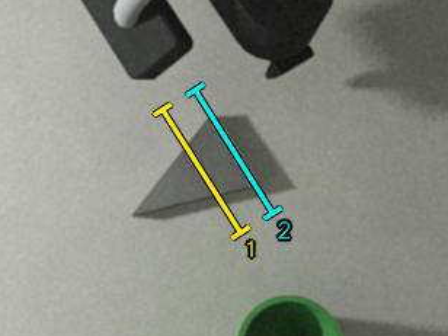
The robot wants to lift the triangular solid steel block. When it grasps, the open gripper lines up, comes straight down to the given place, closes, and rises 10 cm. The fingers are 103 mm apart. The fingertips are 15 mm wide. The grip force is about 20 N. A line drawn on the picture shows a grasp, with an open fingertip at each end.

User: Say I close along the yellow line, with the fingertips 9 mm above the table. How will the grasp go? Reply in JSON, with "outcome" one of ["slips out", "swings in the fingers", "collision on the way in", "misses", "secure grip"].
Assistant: {"outcome": "secure grip"}
